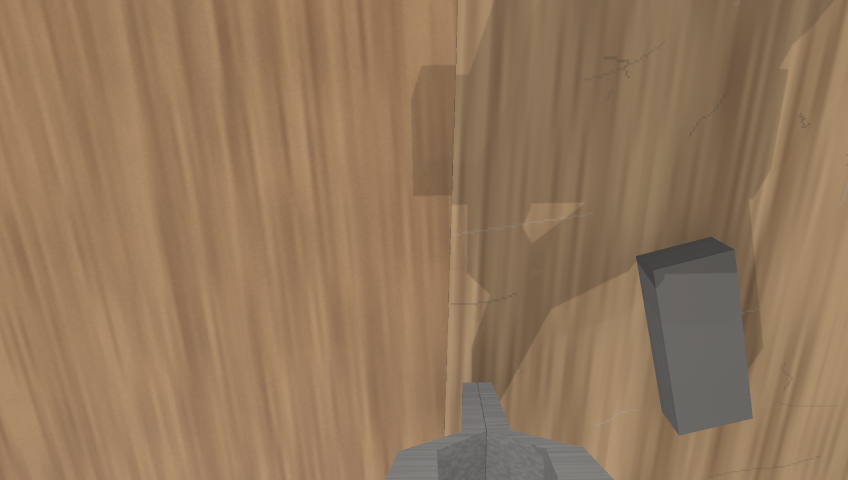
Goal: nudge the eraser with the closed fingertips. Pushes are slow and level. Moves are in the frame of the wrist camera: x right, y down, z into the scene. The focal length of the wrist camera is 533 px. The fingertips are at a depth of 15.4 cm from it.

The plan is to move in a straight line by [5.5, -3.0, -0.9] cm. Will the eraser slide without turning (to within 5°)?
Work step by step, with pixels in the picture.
The push goes from [476, 411] to [682, 312].
In the picture, it goes mostly right.
The center of mass is at [694, 338].
The push's line passes above the center of mass.
Pushing right, above the center of mass, turns it clockwise.
Answer: No.
